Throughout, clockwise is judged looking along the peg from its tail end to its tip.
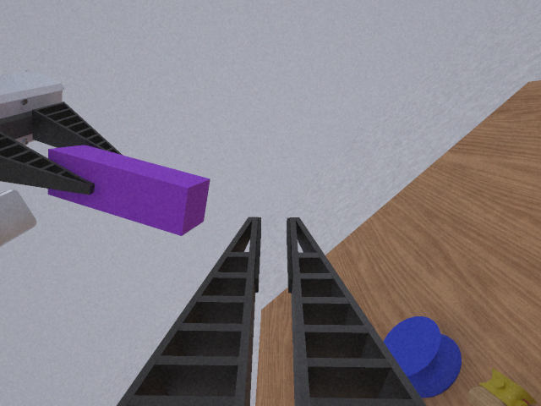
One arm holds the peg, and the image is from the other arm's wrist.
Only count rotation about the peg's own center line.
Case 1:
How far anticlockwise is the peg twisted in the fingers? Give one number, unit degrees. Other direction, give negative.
12
